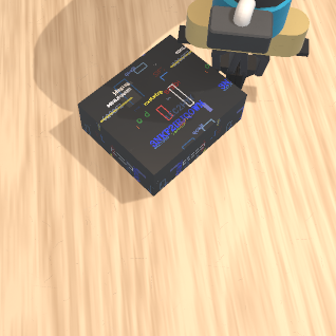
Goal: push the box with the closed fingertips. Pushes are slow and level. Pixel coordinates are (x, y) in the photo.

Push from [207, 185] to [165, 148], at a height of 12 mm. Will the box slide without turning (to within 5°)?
No
